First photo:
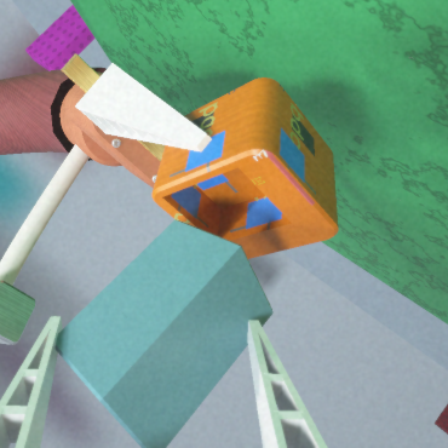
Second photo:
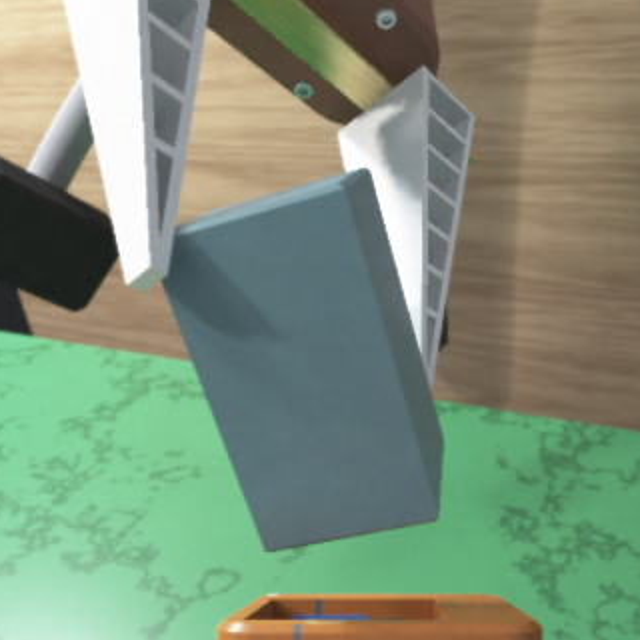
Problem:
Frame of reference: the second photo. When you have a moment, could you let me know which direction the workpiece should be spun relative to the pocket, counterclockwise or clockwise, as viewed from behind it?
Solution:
Counterclockwise
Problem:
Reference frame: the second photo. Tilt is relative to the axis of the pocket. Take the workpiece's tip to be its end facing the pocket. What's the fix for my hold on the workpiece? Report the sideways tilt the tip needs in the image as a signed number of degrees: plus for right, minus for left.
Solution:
-17°
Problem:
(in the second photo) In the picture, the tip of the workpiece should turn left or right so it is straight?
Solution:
left
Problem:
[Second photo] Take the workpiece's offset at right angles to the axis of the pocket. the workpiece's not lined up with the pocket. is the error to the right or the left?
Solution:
to the right
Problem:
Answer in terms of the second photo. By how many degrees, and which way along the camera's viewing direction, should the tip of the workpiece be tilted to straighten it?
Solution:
29° toward the camera
